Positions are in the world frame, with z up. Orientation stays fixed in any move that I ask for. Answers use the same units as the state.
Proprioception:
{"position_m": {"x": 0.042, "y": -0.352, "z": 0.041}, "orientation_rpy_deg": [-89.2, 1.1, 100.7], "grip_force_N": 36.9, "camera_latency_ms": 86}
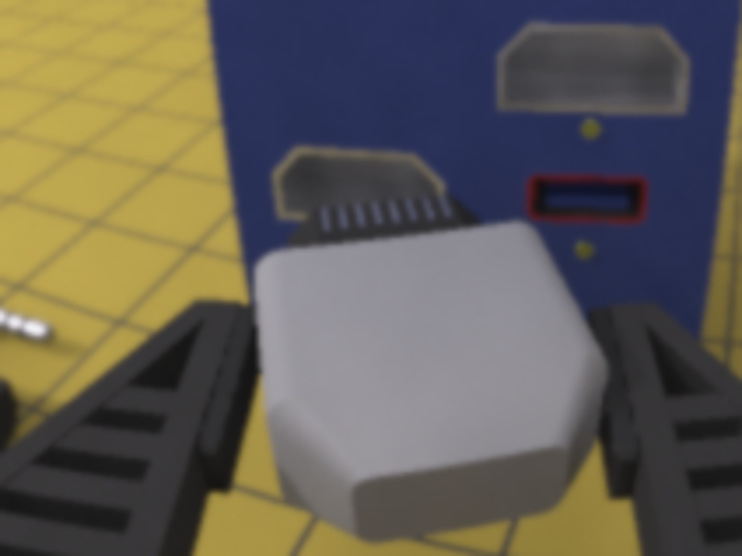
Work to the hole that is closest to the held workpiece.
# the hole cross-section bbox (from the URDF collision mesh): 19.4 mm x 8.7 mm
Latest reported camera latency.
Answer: 86 ms
